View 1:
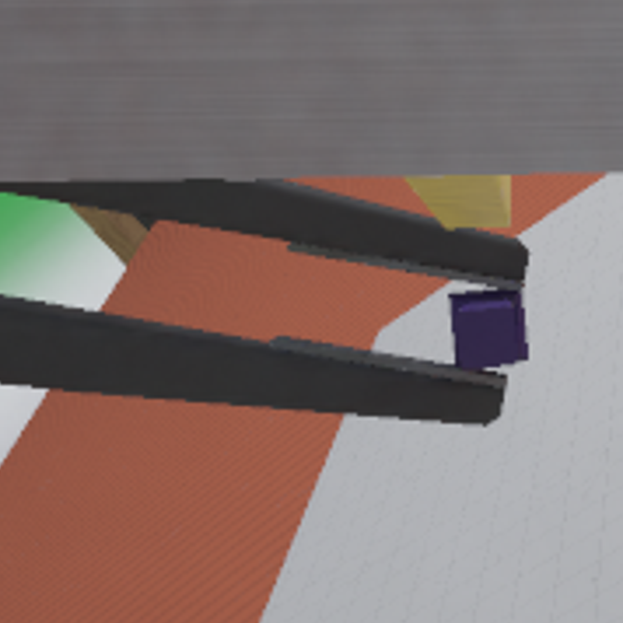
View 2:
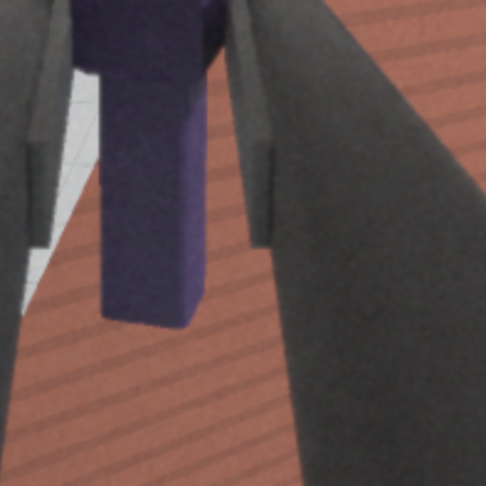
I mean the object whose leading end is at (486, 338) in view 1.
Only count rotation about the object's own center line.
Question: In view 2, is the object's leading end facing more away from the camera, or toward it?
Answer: away
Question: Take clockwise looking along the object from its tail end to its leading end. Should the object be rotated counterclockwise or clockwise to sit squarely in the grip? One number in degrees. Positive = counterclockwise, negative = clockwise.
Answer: 16
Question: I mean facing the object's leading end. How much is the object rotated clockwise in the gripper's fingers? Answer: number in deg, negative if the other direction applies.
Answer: -16
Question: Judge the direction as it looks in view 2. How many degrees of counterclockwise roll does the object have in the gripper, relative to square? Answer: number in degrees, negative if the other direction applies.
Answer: -16
